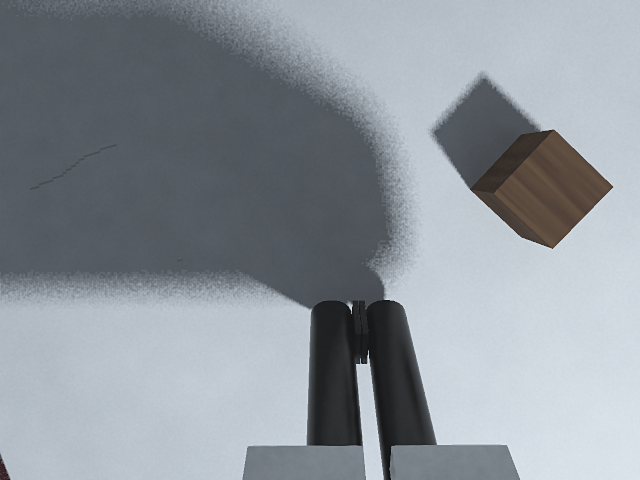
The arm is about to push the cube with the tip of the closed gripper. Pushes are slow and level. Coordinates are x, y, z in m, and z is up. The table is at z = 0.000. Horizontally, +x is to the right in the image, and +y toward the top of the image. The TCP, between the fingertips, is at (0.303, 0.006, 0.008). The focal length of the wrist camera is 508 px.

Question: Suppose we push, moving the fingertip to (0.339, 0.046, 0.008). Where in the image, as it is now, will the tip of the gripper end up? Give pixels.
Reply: (483, 181)

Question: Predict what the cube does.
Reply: It slides, and turns clockwise by about 25° (seen from above).
